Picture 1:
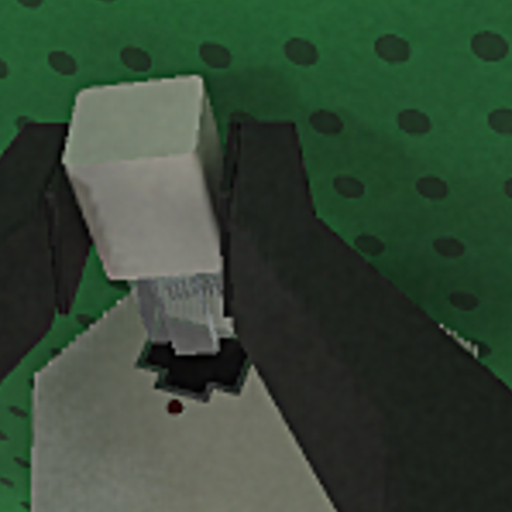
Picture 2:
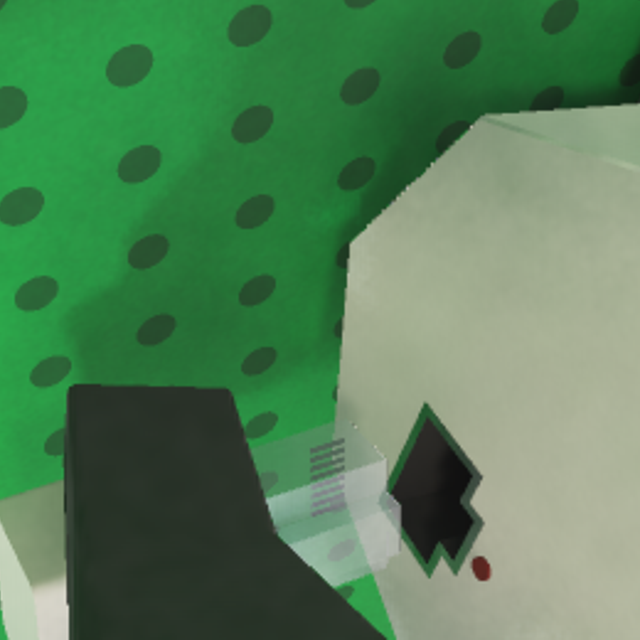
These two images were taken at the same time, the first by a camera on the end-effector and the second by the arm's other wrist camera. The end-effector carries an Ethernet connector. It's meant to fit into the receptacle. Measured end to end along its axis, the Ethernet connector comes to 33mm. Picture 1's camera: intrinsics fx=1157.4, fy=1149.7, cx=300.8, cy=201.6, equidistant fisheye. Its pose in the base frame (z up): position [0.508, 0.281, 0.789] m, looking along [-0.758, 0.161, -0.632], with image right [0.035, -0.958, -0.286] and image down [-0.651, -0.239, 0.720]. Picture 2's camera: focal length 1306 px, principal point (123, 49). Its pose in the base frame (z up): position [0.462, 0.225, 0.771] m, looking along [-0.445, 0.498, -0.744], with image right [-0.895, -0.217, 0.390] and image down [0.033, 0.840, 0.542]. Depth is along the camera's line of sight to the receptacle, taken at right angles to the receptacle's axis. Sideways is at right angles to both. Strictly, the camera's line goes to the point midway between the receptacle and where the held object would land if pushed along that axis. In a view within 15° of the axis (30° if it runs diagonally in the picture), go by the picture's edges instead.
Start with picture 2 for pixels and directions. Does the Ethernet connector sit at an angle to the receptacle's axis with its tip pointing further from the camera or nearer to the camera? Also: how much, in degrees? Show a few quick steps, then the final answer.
If it were straight, the Ethernet connector would be seen about 56° from end-on
It's seen about 66° from end-on
Its rear end leans 66 - 56 = 10° further from the camera, so its tip points nearer to the camera
=> Nearer, 10°
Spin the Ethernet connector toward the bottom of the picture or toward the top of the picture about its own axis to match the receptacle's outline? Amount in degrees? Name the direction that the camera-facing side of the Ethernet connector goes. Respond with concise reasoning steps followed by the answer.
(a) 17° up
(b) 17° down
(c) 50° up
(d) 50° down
Across its tip, its midline runs from (368, 437) to (368, 544)
Matched to the receptacle, that would run from (378, 450) to (358, 530)
So it's rolled about 17° toward the top of the picture
=> b
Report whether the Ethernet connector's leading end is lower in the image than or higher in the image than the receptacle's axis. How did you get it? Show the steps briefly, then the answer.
Tip at (368, 491), receptacle at (427, 490)
Gap along the axis ≈ 5.9 mm
Pushed straight in, it lands at (420, 479)
Its miss has a component of 11.8 px toward the top of the picture
Scale that way ≈ 11.68 px/mm
Offset = 11.8 / 11.68 = 1.0 mm
=> Higher
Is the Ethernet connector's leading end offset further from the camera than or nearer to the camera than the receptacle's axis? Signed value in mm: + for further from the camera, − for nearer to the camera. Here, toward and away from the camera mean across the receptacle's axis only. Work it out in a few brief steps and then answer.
Picture 2: tip at (368, 491), receptacle at (427, 490)
Picture 1: tip at (200, 319), receptacle at (198, 353)
Let g be the gap along the axis, d the offset away from picture 2's camera, and s the offset downward in picture 2
s ≈ -1.0 mm
In picture 2 it looks 5.1 mm out along the axis: 0.8 g + 0.59 d = 5.1
In picture 1 it looks 0.5 mm across the axis (right is positive): -0.56 d - 0.83 s = 0.5
Solving: g = 5.9 mm, d = 0.6 mm
=> +0.6
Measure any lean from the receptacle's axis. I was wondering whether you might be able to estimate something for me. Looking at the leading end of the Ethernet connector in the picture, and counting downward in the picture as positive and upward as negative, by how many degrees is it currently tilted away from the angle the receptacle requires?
-5°
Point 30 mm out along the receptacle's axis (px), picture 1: (188, 199)
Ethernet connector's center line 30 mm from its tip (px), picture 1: (141, 141)
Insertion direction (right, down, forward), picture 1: [-0.04, 0.65, 0.76]
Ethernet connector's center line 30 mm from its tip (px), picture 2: (53, 599)
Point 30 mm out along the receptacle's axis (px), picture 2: (135, 558)
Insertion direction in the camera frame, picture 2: [0.89, -0.03, 0.45]
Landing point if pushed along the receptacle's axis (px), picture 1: (201, 346)
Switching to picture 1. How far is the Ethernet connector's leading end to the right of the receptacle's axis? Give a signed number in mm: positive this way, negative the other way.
+0.5
